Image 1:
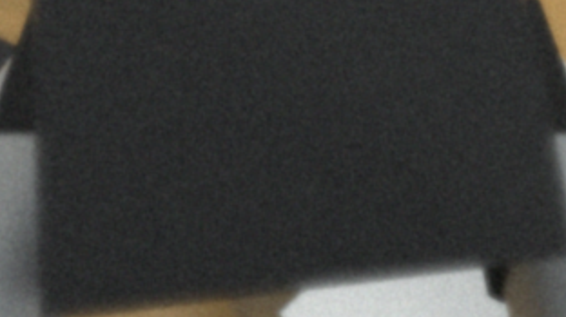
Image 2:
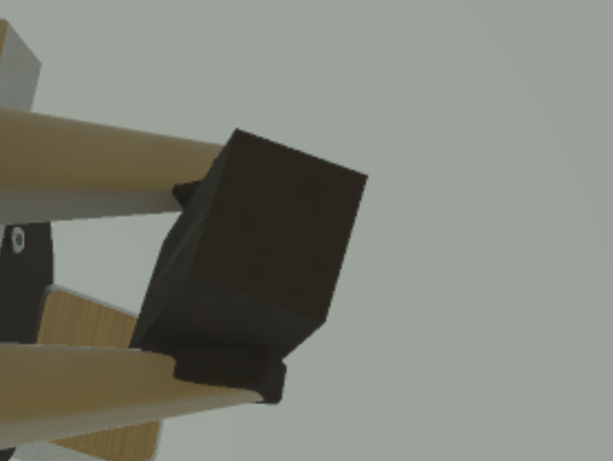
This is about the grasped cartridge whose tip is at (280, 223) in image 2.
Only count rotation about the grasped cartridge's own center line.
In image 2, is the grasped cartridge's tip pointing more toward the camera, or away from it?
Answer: Toward
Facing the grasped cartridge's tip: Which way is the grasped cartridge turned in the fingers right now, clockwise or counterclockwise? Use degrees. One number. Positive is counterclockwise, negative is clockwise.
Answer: -7
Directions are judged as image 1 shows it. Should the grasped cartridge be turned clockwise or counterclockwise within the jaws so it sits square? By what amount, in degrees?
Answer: Clockwise, 7°
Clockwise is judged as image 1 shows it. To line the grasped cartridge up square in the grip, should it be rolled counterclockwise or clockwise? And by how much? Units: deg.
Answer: Clockwise, 7°
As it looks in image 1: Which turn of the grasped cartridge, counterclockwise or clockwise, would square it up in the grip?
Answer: Clockwise
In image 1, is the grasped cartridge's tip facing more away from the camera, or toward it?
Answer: Away
